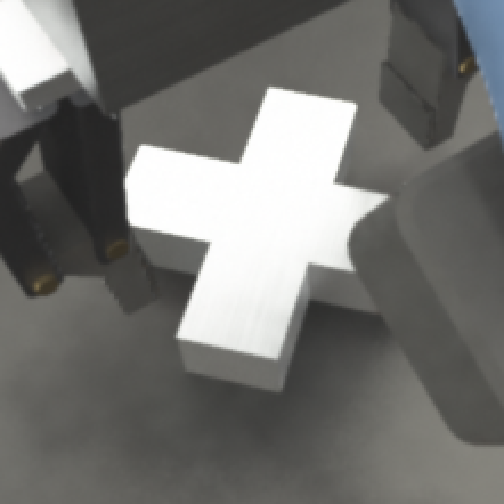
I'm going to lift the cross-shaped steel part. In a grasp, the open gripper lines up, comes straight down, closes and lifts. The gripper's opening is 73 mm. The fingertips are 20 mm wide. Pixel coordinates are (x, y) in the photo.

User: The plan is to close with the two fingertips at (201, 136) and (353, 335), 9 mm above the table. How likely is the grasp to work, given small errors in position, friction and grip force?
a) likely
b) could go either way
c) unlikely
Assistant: a
